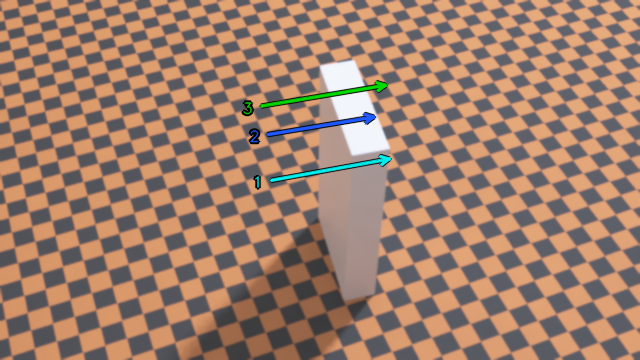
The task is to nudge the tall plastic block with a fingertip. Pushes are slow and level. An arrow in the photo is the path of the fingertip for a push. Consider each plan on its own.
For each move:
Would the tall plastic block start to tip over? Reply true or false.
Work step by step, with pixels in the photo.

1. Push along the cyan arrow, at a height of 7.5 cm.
Center of mass: (348, 187)
Path: (271, 180) to (388, 158)
The push is 7.5 cm up, and the edge of the base is 0.8 cm past the center of mass.
Tipping takes table friction over about 0.1, and most tables have more.
Answer: true

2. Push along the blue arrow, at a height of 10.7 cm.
Center of mass: (348, 187)
Path: (268, 134) to (373, 117)
The push is 10.7 cm up, and the edge of the base is 0.8 cm past the center of mass.
Tipping takes table friction over about 0.1, and most tables have more.
Answer: true
